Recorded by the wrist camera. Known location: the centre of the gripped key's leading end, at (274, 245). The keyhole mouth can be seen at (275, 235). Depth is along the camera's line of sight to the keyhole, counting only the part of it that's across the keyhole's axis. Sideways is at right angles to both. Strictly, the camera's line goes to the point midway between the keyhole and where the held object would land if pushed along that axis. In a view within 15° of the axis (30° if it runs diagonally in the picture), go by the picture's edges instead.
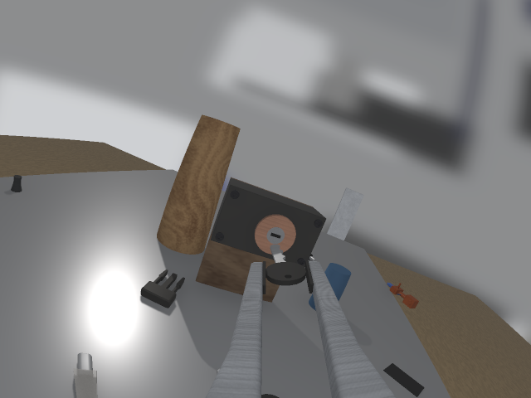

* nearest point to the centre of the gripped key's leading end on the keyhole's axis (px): (278, 240)
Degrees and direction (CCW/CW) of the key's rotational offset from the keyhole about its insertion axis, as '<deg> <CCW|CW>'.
22 CCW
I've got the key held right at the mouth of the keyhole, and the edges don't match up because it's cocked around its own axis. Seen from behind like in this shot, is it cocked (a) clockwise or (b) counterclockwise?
b
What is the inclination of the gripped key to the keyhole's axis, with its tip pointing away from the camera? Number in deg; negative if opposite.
0
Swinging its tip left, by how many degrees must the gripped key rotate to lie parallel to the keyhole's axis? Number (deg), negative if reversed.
0
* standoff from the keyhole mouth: 11 mm
